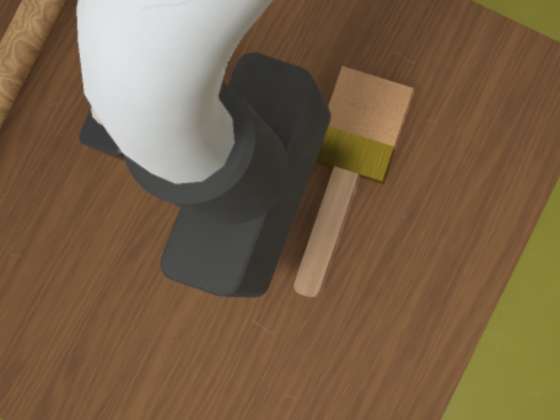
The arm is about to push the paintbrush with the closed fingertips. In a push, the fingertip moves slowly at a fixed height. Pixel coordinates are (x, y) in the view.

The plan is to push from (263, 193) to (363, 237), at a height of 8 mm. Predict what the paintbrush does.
It slides, and turns counterclockwise by about 25° (seen from above).
